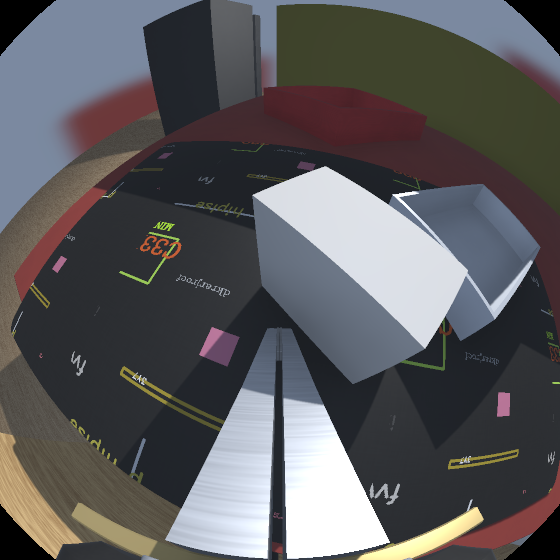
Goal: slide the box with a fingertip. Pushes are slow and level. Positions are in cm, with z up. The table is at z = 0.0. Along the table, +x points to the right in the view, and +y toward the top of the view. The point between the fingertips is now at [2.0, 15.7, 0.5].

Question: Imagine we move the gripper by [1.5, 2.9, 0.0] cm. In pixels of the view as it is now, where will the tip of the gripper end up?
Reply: [301, 291]

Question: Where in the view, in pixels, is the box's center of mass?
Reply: [344, 279]

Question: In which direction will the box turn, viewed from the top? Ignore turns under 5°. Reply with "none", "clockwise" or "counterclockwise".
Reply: clockwise
